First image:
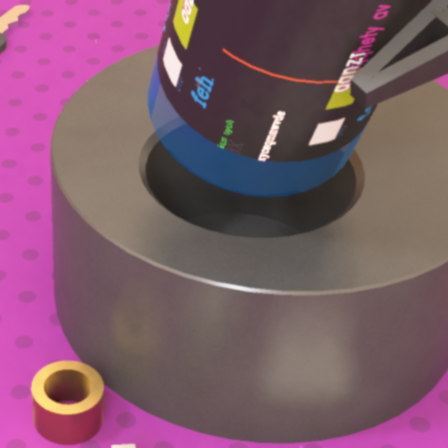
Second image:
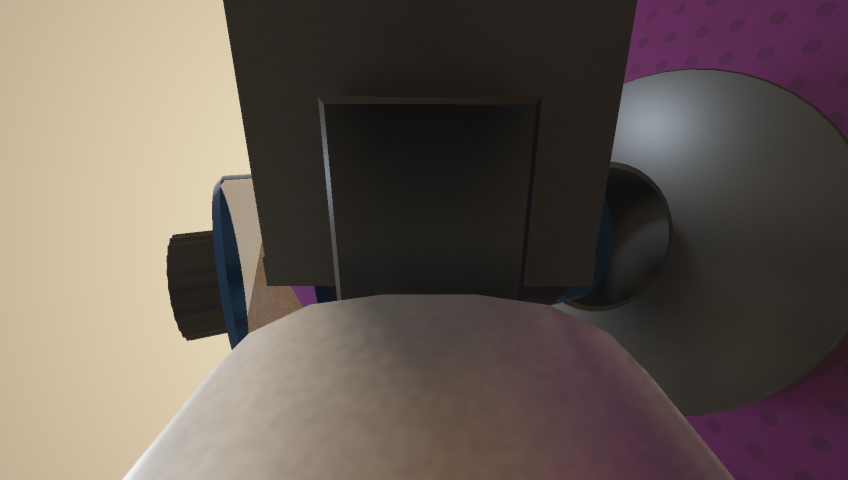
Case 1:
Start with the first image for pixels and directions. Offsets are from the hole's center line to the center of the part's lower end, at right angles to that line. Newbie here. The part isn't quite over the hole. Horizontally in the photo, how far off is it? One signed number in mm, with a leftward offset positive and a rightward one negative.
+1.4 mm
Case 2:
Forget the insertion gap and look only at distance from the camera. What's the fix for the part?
Move it away from the camera.
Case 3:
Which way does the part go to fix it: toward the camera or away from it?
Away from the camera, 2.3 mm.
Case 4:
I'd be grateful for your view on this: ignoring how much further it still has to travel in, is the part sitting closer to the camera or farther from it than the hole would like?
closer
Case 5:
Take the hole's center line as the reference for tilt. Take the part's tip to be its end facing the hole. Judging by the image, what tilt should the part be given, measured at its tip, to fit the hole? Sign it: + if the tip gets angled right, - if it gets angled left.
9.6°
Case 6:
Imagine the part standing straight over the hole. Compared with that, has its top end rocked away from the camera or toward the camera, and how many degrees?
Toward the camera, 16.9 degrees.
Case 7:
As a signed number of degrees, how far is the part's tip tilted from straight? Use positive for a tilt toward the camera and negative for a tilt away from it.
-16.9°
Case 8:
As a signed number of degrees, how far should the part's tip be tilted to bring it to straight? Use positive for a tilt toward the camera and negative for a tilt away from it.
+16.9°
